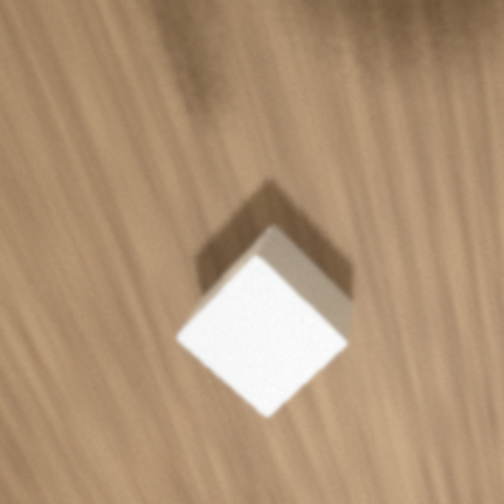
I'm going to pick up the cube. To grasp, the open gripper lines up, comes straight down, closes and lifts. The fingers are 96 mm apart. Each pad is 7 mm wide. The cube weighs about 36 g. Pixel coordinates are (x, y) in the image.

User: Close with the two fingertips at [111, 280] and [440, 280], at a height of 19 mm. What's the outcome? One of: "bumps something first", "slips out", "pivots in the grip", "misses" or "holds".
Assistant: slips out
